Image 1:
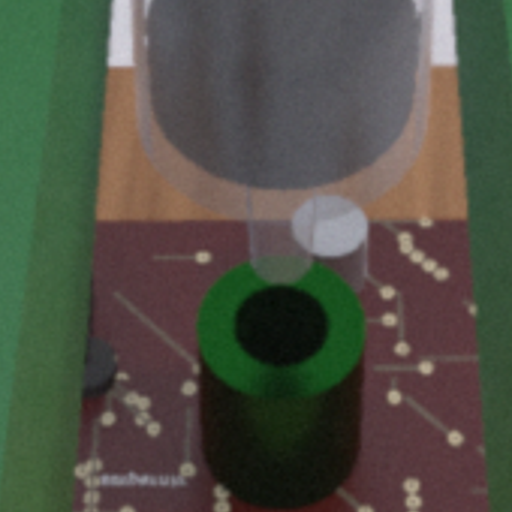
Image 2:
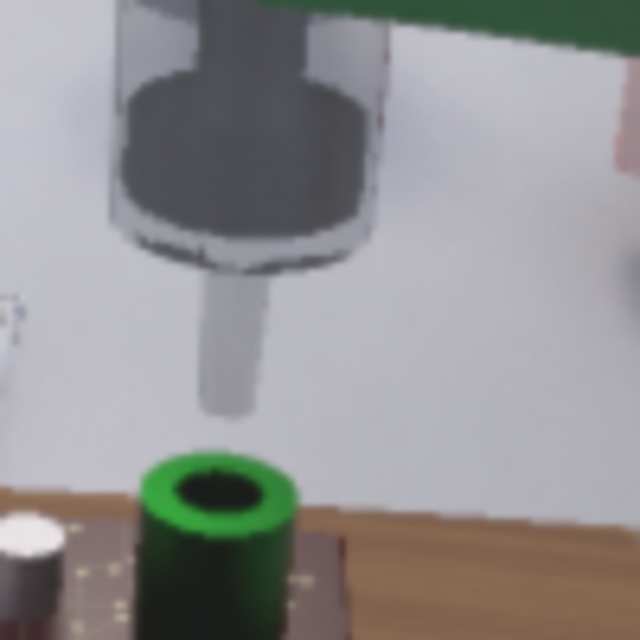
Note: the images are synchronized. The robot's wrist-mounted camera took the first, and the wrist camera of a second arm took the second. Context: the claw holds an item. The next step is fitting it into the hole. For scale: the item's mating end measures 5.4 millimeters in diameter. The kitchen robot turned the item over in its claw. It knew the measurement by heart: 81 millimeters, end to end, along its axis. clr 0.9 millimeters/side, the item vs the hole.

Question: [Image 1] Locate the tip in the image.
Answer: (281, 258)

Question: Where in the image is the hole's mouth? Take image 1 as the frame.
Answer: (281, 325)

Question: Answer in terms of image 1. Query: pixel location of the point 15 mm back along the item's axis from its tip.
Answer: (281, 117)

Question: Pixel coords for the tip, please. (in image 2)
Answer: (226, 404)

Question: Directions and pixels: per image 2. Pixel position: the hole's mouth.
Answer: (219, 492)

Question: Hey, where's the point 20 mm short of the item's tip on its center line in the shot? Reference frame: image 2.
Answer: (243, 166)

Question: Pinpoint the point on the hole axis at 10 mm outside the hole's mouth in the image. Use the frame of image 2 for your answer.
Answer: (228, 379)

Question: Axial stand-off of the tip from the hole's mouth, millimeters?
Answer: 7.9 mm

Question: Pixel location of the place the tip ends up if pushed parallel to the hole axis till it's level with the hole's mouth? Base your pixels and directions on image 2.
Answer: (219, 492)

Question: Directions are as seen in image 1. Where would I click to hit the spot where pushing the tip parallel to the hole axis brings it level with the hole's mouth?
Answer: (281, 325)

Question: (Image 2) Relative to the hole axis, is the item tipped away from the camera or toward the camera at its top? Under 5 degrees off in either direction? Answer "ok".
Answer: ok

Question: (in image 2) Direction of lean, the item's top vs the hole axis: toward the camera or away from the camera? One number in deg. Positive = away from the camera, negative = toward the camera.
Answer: 0
